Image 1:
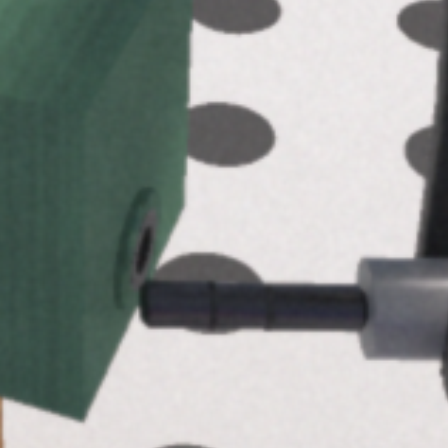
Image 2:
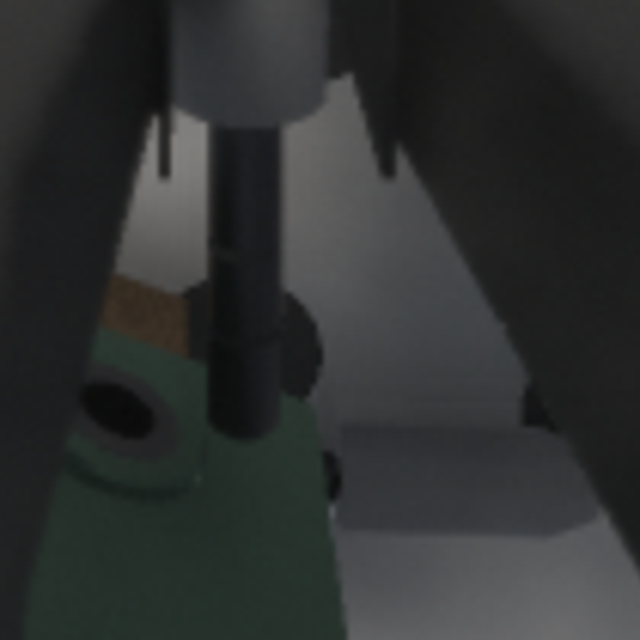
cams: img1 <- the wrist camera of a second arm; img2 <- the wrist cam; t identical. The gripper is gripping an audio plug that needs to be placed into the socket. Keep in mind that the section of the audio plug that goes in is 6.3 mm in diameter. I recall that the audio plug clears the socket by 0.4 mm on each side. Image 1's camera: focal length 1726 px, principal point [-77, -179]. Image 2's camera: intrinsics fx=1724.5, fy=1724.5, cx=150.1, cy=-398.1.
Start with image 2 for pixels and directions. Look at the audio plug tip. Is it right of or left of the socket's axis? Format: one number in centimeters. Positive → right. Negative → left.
1.03

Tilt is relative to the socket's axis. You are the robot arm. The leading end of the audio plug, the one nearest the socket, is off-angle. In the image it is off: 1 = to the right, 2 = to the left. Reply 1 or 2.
1

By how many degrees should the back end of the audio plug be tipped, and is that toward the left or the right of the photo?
21.4°, toward the right.

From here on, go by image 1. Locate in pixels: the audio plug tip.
[139, 304]

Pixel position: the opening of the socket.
[144, 249]

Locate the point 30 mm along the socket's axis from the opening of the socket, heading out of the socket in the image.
[359, 306]

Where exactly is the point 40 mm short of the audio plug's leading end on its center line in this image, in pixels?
[440, 309]

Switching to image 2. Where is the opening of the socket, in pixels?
[116, 409]

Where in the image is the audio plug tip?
[243, 425]

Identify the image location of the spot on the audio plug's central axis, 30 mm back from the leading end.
[246, 92]

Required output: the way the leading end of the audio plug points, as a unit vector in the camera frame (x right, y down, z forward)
[0.00, 0.99, 0.14]

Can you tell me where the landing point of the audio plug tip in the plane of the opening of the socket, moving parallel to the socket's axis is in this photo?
[231, 453]

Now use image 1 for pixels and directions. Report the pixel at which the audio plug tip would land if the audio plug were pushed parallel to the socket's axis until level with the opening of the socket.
[119, 298]

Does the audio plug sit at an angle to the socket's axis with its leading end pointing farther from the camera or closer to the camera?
closer
